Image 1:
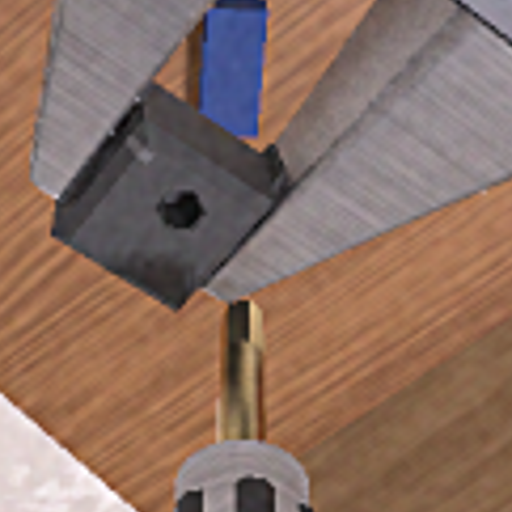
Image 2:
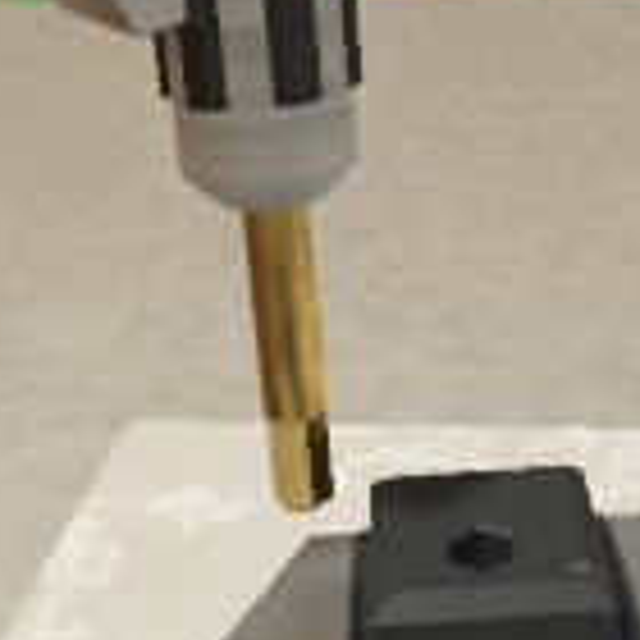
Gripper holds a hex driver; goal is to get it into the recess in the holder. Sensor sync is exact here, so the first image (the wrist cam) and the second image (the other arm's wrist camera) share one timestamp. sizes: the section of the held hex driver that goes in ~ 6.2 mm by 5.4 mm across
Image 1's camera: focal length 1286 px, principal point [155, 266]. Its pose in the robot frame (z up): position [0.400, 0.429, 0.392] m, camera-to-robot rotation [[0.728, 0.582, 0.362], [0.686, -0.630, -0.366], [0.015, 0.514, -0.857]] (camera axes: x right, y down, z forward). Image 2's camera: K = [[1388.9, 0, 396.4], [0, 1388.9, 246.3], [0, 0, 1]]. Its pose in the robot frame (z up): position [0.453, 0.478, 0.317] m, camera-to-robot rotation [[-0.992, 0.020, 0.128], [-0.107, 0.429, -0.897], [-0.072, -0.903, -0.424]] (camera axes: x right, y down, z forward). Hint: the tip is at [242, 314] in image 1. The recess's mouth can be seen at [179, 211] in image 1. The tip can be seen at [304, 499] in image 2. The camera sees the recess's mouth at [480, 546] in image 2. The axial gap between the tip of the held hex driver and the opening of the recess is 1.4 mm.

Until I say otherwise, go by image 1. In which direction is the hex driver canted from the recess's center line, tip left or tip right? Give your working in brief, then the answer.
Tip at [242, 314]
30 mm back along its center line: [242, 460]
If it were straight, that would be at [255, 447]
The difference has a component of 14.0 px left
At about 7.96 px/mm, that's 14.0 / 7.96 = 1.8 mm
Its tail end leans asin(1.8 / 30) = 3° that way, so its tip points right
Answer: right

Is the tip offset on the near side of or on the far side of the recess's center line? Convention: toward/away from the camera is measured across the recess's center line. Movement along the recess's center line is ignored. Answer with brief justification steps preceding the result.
Image 1: tip at [242, 314], recess at [179, 211]
Image 2: tip at [304, 499], recess at [480, 546]
Let g be the gap along the axis, d the offset away from image 1's camera, and s the offset to the right in image 1
s ≈ 7.8 mm
In image 1 it looks 15.1 mm out along the axis: 0.49 g + 0.87 d - 0.04 s = 15.1
In image 2 it looks 5.3 mm out along the axis: 0.81 g + 0.43 d - 0.4 s = 5.3
Solving: g = 1.4 mm, d = 16.9 mm
Answer: far side

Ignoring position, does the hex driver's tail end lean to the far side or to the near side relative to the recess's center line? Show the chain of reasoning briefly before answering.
Tip at [242, 314]
30 mm back along its center line: [242, 460]
If it were straight, that would be at [255, 447]
The difference has a component of 12.2 px to the far side
At about 6.13 px/mm, that's 12.2 / 6.13 = 2.0 mm
Its tail end leans asin(2.0 / 30) = 4° that way, so its tip points to the near side
Answer: far side

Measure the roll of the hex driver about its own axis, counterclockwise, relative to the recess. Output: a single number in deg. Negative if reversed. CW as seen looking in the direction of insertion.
20
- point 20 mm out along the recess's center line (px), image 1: [182, 289]
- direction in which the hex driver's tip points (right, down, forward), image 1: [0.05, -0.59, 0.81]
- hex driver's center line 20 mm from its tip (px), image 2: [285, 313]
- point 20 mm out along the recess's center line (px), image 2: [470, 361]
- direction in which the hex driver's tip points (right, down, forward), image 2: [0.07, 0.94, 0.32]
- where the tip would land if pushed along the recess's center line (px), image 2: [305, 511]
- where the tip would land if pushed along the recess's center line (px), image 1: [241, 308]

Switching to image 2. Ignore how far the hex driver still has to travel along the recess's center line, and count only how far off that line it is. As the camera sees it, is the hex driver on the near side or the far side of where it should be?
the far side
